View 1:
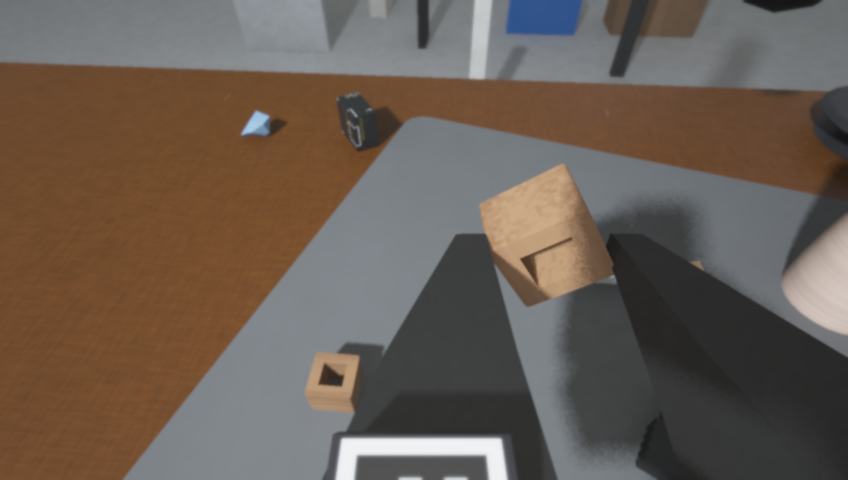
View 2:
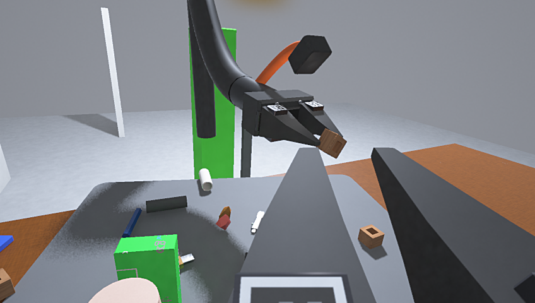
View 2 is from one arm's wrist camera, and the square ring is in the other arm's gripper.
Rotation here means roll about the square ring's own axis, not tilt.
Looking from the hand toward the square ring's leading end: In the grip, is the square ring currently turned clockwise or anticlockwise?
Anticlockwise
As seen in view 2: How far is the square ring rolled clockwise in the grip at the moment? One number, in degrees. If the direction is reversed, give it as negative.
31.8
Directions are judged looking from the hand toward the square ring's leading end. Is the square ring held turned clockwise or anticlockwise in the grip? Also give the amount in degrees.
Anticlockwise, 31.8°
